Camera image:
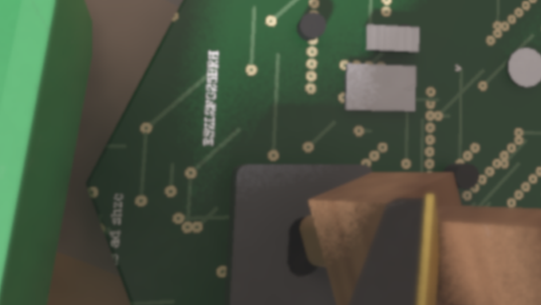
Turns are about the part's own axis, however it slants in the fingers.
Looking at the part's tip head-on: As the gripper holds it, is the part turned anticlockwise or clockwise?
clockwise
